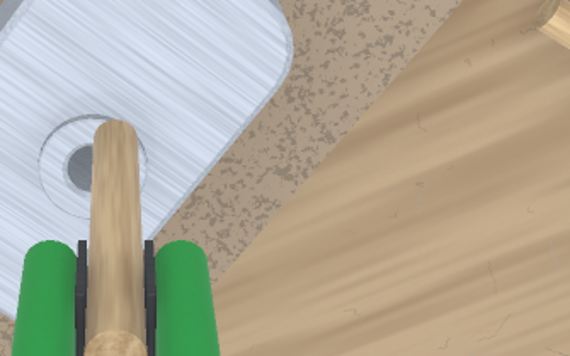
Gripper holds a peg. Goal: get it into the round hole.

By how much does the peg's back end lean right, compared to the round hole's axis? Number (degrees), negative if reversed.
0
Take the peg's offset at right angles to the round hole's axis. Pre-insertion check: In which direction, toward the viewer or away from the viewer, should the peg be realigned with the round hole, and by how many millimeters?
Away from the viewer, 10 mm
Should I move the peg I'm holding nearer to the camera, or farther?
I should move it farther.
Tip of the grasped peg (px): (115, 140)
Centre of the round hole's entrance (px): (92, 170)
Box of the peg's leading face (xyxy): [93, 119, 138, 161]
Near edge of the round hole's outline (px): (93, 147)
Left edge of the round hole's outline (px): (67, 170)
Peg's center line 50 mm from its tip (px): (115, 270)
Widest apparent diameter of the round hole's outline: 51 px
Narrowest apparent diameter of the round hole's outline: 47 px
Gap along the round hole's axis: 10 mm
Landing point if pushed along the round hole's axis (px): (115, 120)
